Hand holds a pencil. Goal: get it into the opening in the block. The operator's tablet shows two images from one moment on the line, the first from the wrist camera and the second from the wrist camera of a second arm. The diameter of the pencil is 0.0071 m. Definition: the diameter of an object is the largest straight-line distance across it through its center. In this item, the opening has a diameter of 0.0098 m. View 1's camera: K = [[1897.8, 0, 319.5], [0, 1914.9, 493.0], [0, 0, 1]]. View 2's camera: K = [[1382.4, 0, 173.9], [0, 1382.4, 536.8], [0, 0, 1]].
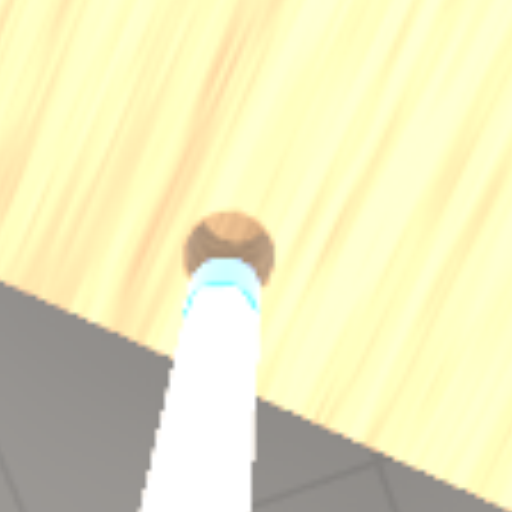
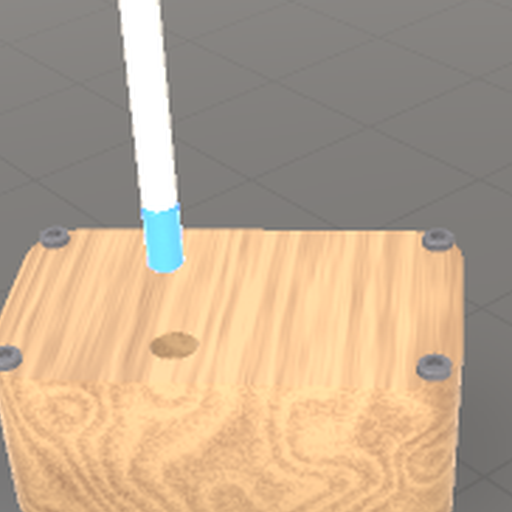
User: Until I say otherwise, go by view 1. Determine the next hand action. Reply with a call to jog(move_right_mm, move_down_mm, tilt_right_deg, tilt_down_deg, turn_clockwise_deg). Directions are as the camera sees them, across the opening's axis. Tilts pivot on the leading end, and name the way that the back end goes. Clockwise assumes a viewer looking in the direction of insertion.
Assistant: jog(0.0, 0.0, 0, 0, 0)
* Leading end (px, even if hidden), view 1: [225, 291]
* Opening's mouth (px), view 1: [229, 257]
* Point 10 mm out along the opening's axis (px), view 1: [227, 274]
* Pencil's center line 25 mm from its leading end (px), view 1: [217, 347]
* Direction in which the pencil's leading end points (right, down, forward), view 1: [-0.02, -0.30, 0.96]
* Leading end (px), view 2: [166, 266]
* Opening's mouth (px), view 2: [174, 344]
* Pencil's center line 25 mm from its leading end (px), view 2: [154, 148]
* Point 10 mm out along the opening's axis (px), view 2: [170, 303]
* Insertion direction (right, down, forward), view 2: [0.08, 0.73, 0.68]
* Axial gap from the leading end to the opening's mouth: 18.7 mm
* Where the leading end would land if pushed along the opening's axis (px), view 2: [174, 344]
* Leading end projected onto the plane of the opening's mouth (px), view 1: [229, 257]
